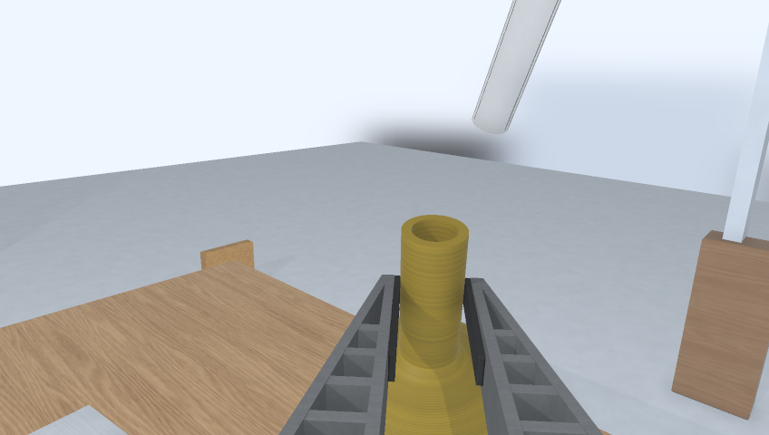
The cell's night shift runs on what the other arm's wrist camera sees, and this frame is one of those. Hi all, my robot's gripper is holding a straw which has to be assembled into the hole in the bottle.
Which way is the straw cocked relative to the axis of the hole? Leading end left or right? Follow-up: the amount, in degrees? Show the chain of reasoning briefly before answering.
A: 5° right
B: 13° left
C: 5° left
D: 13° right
Leading end at [490, 123]
10 mm back along its center line: [510, 69]
If it were straight, that would be at [496, 62]
The difference has a component of 14.0 px right
At about 6.42 px/mm, that's 14.0 / 6.42 = 2.2 mm
Its back end leans asin(2.2 / 10) = 13° that way, so its leading end points left
So: B

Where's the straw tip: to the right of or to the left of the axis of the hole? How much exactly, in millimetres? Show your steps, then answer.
Leading end at [490, 123], hole at [434, 230]
Gap along the axis ≈ 24.3 mm
Pushed straight in, it lands at [477, 246]
Its miss has a component of 44.0 px right
Scale that way ≈ 5.11 px/mm
Offset = 44.0 / 5.11 = 8.6 mm
So: Right, 8.6 mm

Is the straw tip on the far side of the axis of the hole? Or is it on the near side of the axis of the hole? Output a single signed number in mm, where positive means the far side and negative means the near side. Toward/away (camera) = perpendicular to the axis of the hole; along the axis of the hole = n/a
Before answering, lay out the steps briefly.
Leading end at [490, 123], hole at [434, 230]
Gap along the axis ≈ 24.3 mm
Pushed straight in, it lands at [477, 246]
Its miss has a component of 12.6 px to the near side
Scale that way ≈ 2.47 px/mm
Offset = 12.6 / 2.47 = 5.1 mm
So: -5.1

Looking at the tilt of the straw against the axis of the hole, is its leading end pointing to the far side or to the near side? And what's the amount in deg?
Far side, 14°
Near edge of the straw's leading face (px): [489, 132]
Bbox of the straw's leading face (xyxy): [471, 112, 508, 134]
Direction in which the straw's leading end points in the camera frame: [-0.18, 0.71, 0.68]
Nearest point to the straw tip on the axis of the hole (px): [441, 112]
